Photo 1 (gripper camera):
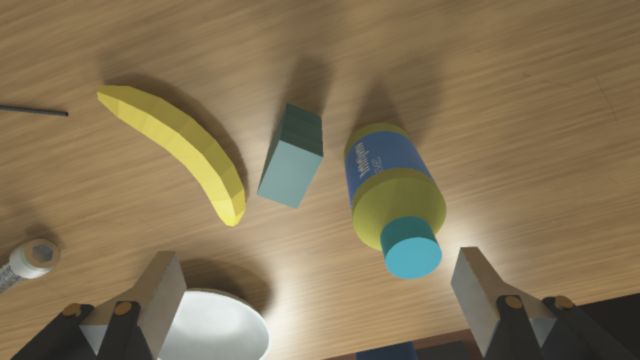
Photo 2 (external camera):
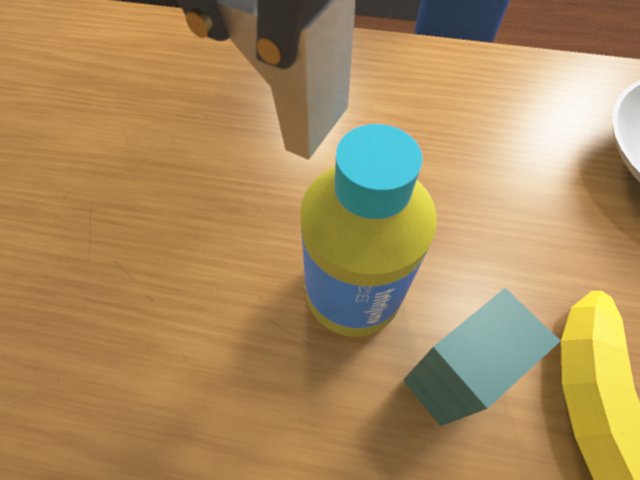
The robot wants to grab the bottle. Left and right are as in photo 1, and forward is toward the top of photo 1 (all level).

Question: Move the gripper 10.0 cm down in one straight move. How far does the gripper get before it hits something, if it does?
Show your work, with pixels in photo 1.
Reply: Path of the gripper's tip: (318, 268) to (317, 150)
Height above the table: 14.0 cm to 4.0 cm
After 4.9 cm, a finger hits the bottle at (419, 210).
Answer: About 4.9 cm
